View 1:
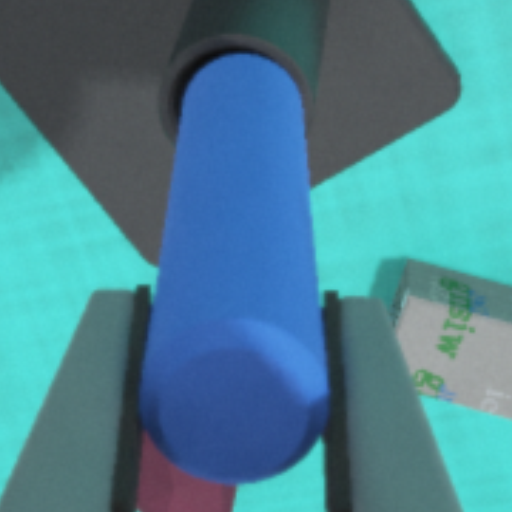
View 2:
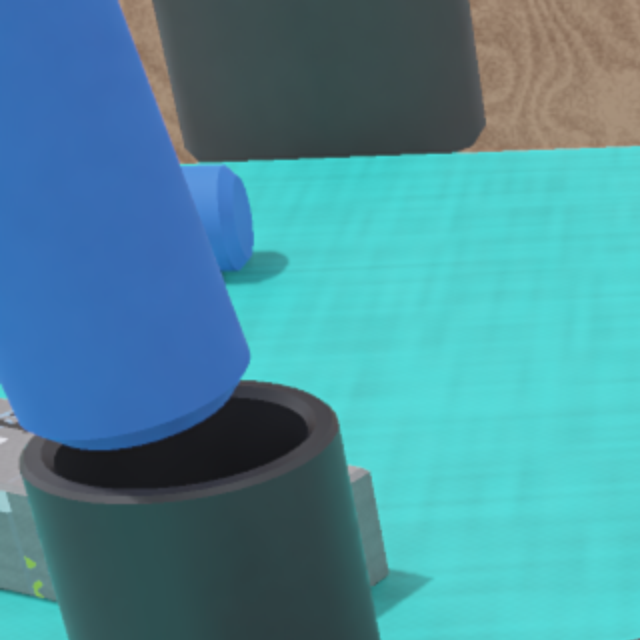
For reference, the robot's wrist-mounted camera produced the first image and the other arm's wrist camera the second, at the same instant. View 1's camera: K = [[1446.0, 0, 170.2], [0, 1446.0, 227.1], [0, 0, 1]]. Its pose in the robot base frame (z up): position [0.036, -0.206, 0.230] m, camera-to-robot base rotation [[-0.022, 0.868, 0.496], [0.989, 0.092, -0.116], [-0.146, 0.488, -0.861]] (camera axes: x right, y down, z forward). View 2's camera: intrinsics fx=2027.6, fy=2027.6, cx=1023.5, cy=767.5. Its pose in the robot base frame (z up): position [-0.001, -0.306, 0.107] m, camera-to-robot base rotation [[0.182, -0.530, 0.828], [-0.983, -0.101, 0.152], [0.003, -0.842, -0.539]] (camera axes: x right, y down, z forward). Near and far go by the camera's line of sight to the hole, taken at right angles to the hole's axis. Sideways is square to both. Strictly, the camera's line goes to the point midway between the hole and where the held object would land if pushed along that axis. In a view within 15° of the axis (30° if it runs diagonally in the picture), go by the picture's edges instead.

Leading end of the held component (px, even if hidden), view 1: (242, 107)
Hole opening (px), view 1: (234, 108)
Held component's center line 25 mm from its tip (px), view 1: (240, 172)
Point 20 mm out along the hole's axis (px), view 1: (217, 175)
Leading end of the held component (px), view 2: (144, 405)
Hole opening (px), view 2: (180, 434)
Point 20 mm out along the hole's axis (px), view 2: (114, 154)
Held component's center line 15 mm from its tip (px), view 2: (59, 203)
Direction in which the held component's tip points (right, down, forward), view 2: [0.11, 0.78, 0.62]
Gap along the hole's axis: 3 mm
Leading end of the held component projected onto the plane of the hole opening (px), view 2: (153, 441)
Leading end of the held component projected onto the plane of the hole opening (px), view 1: (244, 99)
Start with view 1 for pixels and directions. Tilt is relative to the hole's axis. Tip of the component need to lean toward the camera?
Yes
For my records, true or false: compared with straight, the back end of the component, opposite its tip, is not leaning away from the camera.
True
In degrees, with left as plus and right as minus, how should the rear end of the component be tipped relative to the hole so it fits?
+4°
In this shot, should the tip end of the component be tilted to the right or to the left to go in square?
It should be tilted to the right.
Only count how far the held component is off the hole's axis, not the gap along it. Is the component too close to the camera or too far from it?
Too close
